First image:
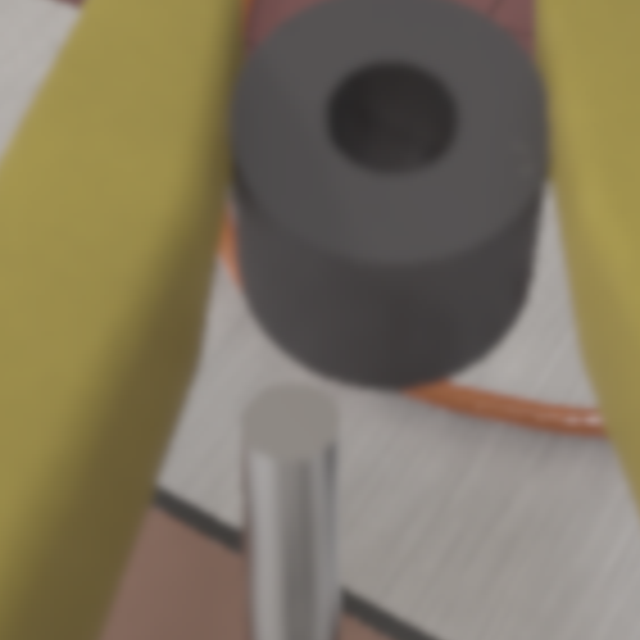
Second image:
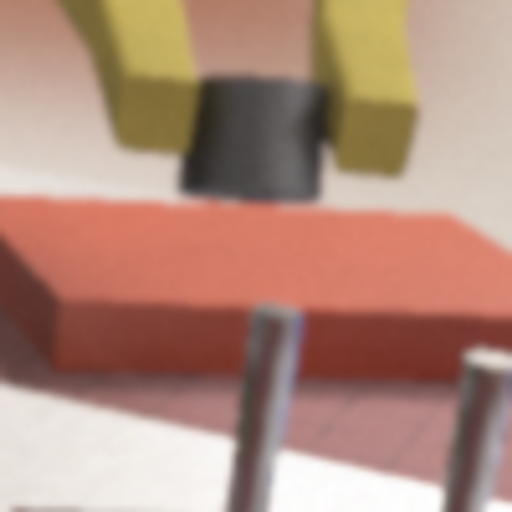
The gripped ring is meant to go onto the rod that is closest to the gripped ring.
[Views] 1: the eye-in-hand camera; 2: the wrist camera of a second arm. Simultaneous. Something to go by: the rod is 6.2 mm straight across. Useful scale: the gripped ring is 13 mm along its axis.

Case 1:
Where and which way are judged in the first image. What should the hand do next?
Tilt the gripped ring's upper end 16.7° to the far side, pivoting on its leading end. Move the gripped ring 6 mm left. Then slide it straight on.
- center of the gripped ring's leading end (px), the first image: (385, 251)
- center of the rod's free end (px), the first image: (290, 421)
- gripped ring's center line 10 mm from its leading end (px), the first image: (390, 151)
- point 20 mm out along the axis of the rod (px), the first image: (287, 157)
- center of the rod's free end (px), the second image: (277, 309)
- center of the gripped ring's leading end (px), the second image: (248, 198)
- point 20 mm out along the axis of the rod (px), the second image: (302, 145)
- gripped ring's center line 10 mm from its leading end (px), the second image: (255, 112)
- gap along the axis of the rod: 13 mm
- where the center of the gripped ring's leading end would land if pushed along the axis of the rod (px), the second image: (232, 305)
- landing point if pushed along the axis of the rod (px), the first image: (383, 421)
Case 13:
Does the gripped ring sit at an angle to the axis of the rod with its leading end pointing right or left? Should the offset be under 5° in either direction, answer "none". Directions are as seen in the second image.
none
